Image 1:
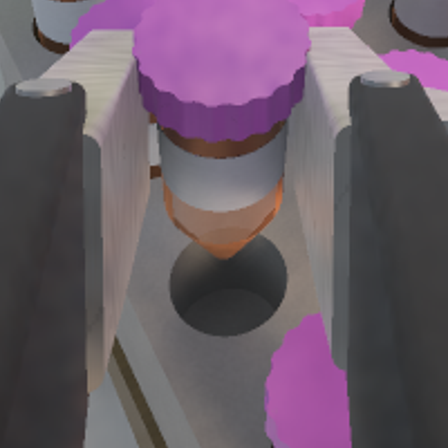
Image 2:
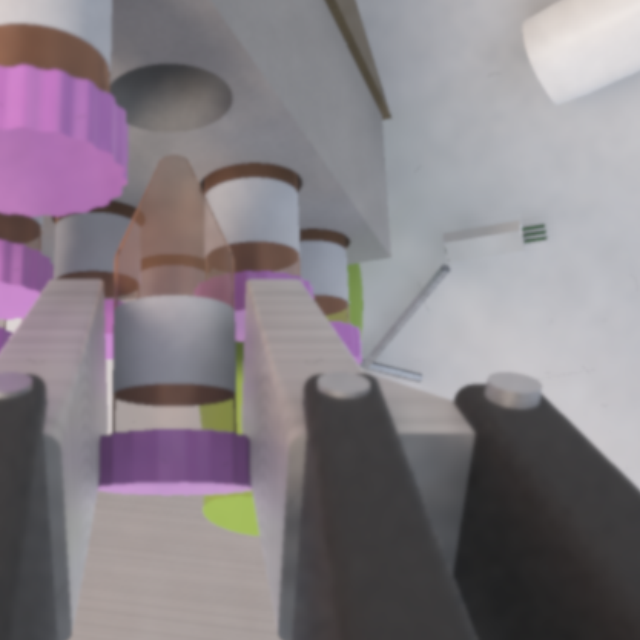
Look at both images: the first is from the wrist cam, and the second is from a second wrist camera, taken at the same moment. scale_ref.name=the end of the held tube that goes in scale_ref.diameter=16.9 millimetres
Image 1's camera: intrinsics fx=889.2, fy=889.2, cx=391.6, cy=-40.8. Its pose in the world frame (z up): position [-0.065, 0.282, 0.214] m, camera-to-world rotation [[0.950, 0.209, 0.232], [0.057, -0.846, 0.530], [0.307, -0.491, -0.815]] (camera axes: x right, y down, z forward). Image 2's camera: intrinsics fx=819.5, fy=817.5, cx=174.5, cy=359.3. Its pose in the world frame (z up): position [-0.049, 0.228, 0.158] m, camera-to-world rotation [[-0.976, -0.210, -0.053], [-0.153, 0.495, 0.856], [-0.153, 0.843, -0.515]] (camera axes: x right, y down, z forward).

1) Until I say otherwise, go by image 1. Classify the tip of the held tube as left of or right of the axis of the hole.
left
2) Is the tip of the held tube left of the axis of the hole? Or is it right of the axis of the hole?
left
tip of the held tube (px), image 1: (224, 246)
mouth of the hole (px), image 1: (229, 279)
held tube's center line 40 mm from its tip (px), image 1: (223, 79)
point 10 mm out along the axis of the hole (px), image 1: (229, 247)
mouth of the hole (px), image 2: (169, 100)
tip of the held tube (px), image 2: (174, 161)
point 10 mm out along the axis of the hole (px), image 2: (169, 161)
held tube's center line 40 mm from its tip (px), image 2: (174, 431)
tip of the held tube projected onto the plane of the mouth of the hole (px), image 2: (174, 101)
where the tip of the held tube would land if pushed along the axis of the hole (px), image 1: (224, 278)
